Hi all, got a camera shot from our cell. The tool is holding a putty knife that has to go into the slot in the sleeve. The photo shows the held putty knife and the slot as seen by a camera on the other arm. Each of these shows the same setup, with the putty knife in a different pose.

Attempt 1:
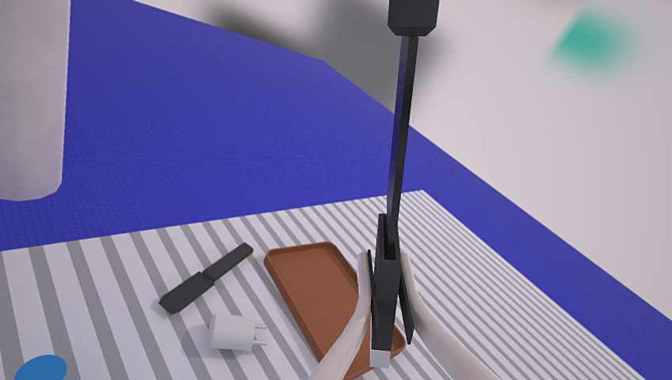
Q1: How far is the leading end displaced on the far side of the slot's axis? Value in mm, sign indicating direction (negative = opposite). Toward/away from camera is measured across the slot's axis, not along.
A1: 0
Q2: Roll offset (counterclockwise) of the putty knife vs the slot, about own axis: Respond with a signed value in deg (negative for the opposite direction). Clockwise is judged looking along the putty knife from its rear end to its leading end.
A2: 0
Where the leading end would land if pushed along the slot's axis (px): (388, 235)

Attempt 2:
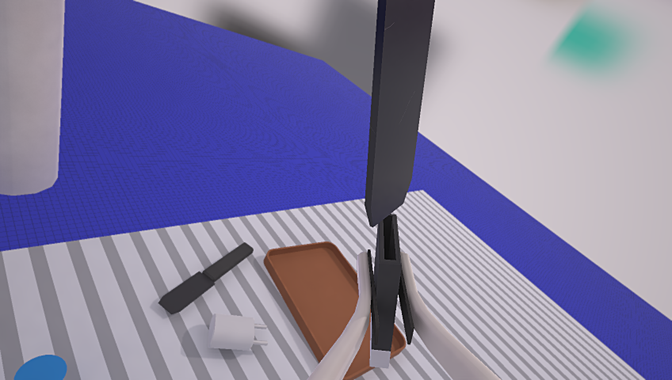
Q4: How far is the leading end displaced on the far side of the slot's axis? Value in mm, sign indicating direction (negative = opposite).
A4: -2
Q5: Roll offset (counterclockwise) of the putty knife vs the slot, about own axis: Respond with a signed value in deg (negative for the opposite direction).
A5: -32
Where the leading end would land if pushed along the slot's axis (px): (385, 239)

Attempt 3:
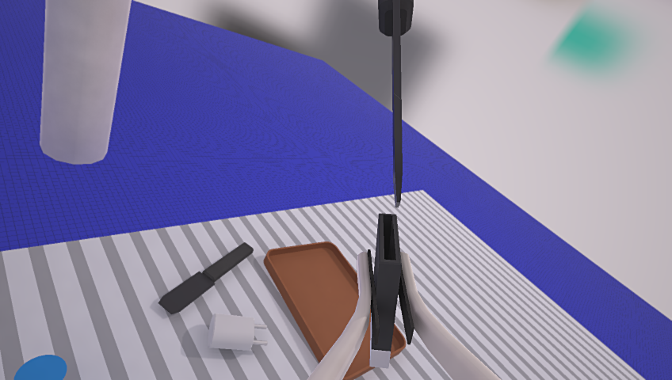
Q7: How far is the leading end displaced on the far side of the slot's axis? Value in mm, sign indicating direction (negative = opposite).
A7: -2
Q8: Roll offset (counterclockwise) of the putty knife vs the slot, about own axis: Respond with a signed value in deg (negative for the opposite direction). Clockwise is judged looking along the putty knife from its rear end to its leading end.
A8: -3
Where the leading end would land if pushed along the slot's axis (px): (393, 239)

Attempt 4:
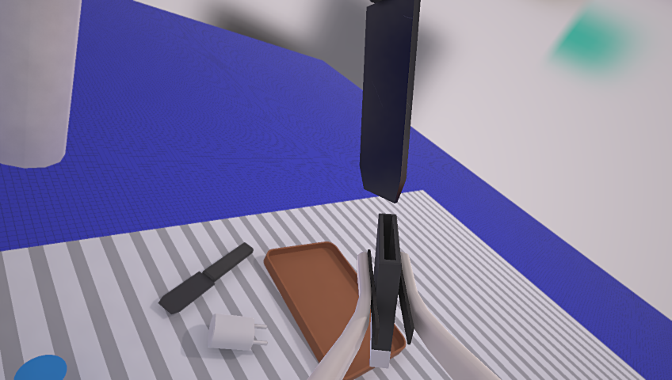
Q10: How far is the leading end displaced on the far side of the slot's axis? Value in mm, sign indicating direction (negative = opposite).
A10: +7
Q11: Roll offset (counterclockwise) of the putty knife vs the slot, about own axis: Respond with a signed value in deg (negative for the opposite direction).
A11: +32
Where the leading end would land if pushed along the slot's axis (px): (377, 222)

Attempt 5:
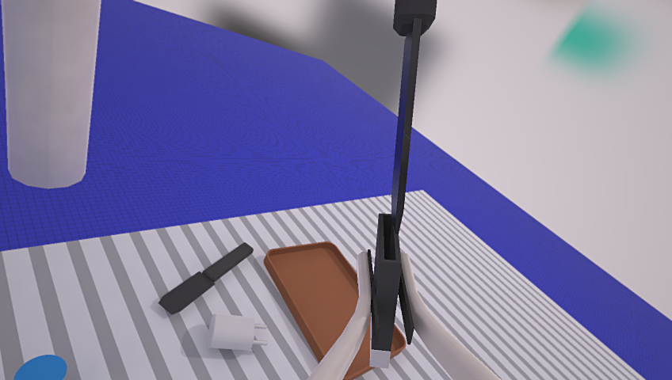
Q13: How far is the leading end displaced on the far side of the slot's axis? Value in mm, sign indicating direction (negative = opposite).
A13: +2
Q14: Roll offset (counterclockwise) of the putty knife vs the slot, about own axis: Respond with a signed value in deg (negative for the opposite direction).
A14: 0
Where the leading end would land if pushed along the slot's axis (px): (393, 232)

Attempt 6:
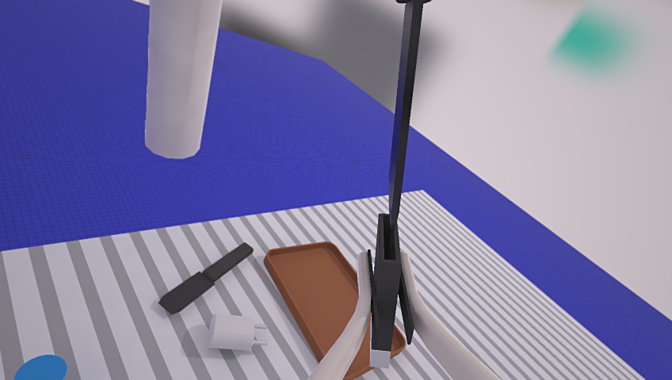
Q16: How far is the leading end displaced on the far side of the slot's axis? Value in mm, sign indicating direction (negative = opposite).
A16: 0
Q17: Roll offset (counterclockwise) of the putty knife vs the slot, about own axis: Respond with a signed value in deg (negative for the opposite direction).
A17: 0
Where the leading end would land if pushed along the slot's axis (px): (389, 234)

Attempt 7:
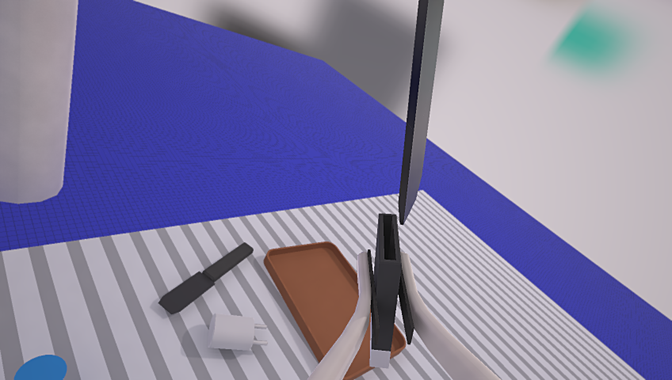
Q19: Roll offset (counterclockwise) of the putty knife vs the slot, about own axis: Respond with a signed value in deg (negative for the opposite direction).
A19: -17
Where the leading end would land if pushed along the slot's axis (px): (405, 236)
